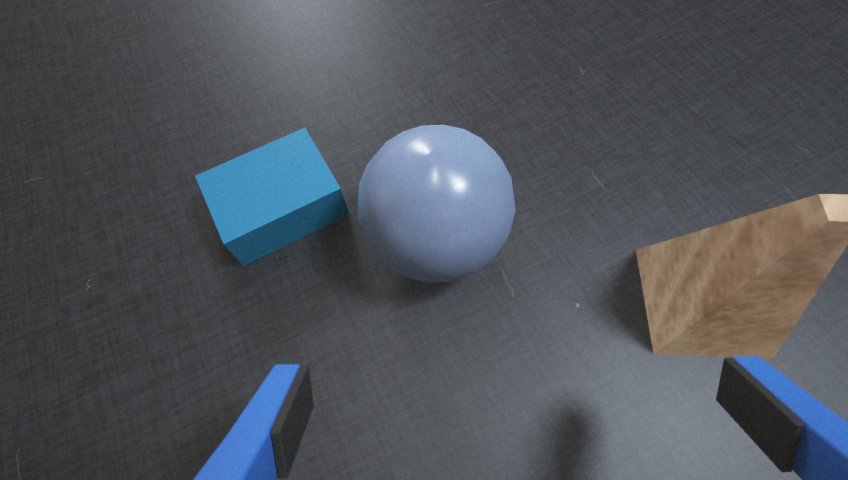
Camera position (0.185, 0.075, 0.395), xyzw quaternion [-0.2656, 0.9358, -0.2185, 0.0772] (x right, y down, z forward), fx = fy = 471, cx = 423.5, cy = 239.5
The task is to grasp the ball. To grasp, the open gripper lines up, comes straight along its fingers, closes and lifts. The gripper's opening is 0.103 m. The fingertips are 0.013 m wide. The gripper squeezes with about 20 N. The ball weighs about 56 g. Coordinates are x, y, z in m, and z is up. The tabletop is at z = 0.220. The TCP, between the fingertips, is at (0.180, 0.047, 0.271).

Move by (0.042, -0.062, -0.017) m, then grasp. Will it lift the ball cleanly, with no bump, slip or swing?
Yes

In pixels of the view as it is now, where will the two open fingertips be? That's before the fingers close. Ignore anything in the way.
(338, 178) and (626, 171)

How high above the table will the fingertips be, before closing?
0.034 m
